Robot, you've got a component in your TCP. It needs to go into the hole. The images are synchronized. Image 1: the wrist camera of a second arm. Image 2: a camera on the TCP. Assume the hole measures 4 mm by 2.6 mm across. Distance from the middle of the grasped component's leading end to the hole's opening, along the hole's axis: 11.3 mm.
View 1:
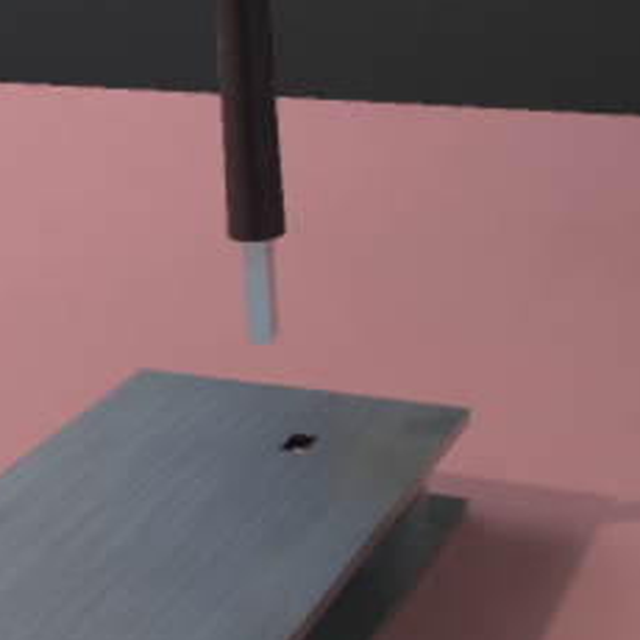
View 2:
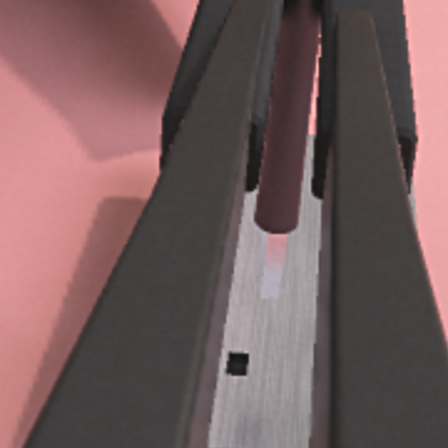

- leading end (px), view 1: (263, 337)
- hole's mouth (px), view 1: (298, 442)
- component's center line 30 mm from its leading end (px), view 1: (243, 22)
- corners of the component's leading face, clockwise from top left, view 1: (255, 331), (278, 331), (271, 344), (247, 344)
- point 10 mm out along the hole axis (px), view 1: (295, 349)
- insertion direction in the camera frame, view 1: [0.04, 0.90, 0.43]
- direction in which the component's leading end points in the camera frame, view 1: [0.06, 0.90, 0.43]
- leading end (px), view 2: (267, 288)
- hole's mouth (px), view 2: (237, 363)
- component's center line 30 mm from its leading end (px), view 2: (293, 80)
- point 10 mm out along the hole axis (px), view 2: (243, 301)
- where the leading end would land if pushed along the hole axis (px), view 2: (260, 359)
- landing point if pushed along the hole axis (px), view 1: (267, 443)
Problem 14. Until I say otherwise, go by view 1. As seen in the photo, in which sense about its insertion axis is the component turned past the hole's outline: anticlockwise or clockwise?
anticlockwise
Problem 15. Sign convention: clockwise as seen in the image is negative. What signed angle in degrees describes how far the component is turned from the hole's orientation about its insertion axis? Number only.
12
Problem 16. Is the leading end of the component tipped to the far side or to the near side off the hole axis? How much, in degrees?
0°
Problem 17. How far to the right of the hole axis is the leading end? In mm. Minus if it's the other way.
-3
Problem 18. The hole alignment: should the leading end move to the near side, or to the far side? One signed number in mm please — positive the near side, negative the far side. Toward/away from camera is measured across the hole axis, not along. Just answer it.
0
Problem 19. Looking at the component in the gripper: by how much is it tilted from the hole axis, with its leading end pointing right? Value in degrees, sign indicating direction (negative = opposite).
+1
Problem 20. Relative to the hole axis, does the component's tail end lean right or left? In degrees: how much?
left, 1°
